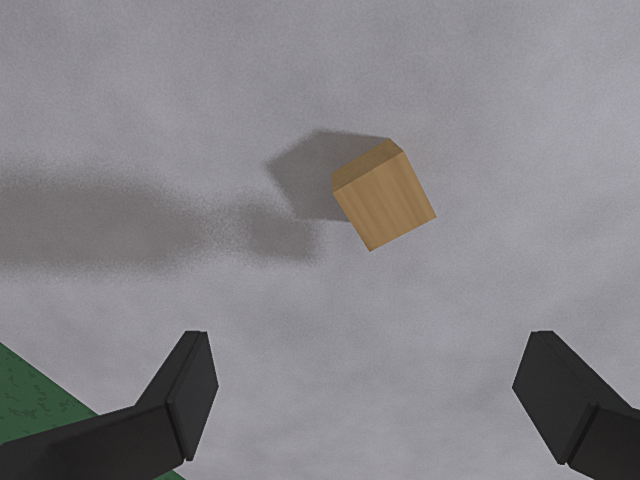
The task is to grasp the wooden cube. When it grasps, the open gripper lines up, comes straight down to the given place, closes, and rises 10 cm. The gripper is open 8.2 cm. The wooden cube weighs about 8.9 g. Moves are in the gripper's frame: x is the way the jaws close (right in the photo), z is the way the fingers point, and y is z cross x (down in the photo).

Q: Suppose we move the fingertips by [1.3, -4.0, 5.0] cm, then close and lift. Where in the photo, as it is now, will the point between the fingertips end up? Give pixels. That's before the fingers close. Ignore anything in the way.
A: [392, 167]

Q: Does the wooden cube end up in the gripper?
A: Yes.

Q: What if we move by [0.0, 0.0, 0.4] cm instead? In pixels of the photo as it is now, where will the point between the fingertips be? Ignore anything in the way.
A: [363, 347]

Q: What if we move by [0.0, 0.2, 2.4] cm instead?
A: [357, 310]

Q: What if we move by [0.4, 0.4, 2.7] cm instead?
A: [367, 309]

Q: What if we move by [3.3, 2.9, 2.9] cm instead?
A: [439, 358]

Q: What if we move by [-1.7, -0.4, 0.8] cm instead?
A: [304, 327]

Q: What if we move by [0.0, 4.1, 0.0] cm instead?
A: [359, 453]

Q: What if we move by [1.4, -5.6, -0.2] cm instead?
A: [454, 147]
